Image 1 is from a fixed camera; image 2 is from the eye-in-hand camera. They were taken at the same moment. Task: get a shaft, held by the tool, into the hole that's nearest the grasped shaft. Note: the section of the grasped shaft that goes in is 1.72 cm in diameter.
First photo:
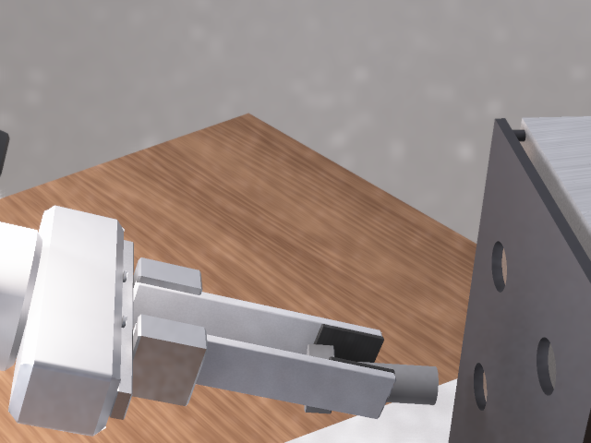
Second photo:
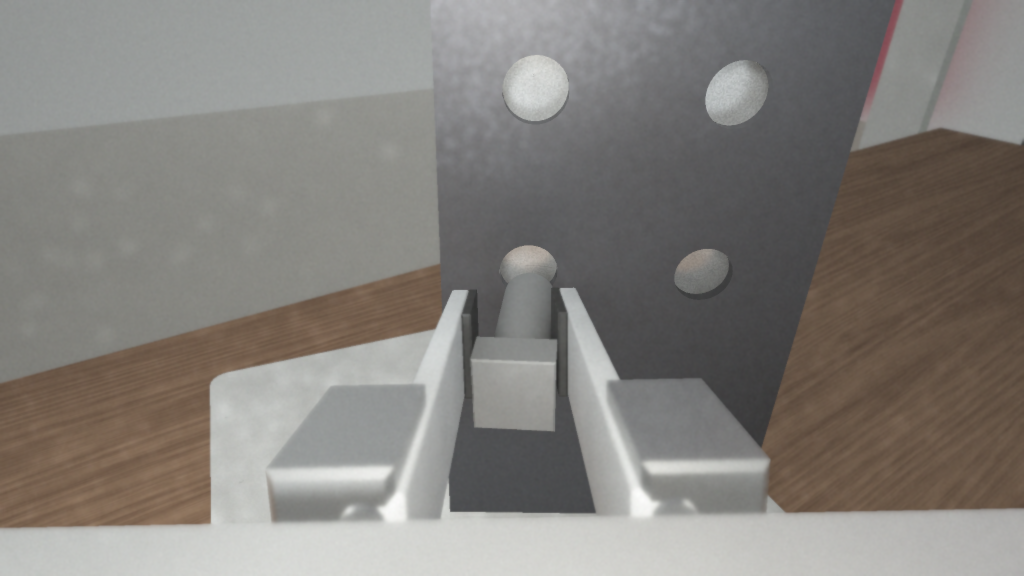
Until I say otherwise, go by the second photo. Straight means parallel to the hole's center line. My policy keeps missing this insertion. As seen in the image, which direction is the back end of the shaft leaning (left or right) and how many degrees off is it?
Left, 6 degrees

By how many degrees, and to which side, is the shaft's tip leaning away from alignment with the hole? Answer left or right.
6 degrees, right

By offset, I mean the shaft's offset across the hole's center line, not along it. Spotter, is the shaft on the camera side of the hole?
Yes

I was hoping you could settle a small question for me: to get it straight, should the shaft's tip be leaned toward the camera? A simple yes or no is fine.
Yes

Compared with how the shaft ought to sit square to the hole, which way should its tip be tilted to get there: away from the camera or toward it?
Toward it
